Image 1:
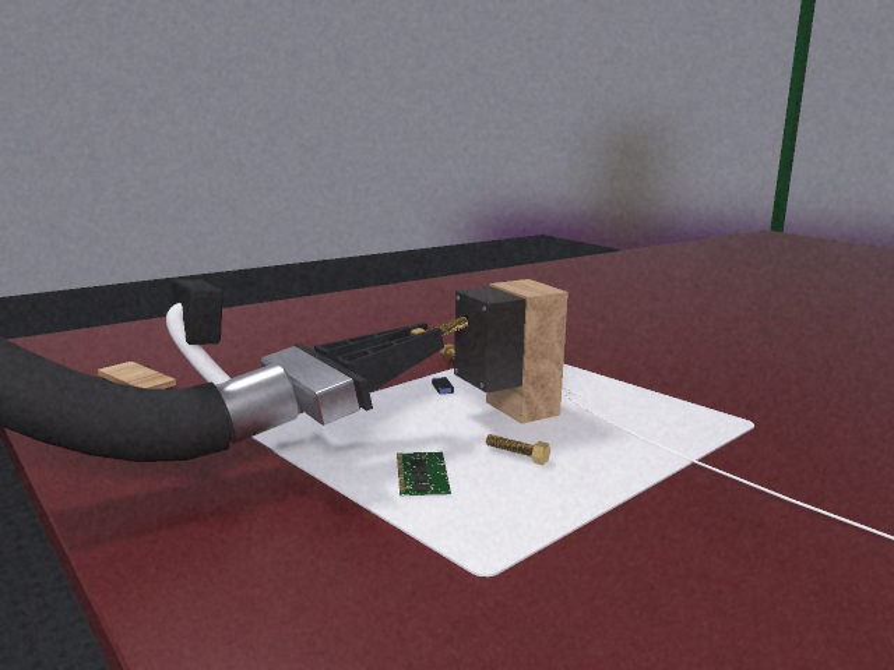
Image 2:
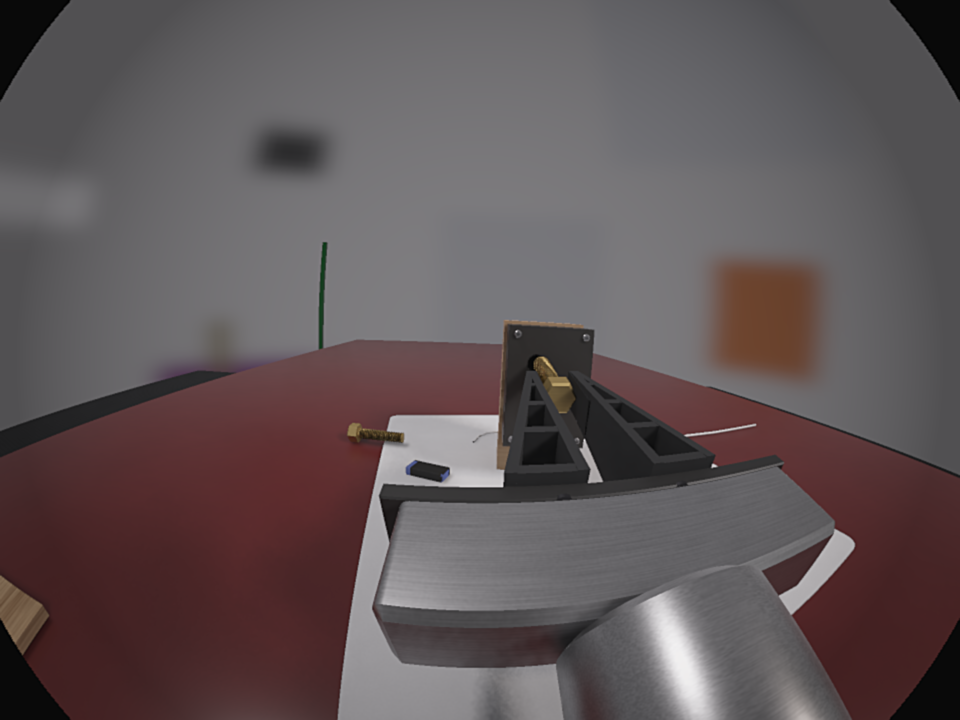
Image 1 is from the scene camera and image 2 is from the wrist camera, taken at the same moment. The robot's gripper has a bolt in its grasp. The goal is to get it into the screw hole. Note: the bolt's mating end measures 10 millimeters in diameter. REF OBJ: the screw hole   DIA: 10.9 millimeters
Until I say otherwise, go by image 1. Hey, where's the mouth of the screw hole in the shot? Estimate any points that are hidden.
[465, 320]
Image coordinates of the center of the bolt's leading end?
[465, 321]
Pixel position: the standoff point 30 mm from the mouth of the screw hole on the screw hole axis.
[435, 325]
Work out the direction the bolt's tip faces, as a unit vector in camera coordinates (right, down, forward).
[0.83, -0.32, 0.47]
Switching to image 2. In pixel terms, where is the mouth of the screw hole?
[536, 364]
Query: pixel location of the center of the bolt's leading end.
[541, 364]
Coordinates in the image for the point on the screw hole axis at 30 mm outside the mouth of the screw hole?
[542, 371]
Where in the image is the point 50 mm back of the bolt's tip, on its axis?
[558, 397]
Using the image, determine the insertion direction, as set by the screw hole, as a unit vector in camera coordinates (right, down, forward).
[0.05, -0.12, 0.99]
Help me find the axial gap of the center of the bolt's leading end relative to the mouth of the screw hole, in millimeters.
2 mm
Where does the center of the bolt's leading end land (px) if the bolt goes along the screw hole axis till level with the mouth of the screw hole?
[540, 363]
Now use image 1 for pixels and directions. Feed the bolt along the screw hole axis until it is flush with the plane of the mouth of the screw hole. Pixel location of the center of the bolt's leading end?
[467, 321]
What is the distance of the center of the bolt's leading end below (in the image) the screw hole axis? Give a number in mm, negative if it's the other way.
1
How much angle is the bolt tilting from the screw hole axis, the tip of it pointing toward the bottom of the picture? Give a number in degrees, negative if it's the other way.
-10.9
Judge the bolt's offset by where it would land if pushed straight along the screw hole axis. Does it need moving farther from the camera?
Yes.
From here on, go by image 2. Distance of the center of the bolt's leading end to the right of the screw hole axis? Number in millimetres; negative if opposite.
3
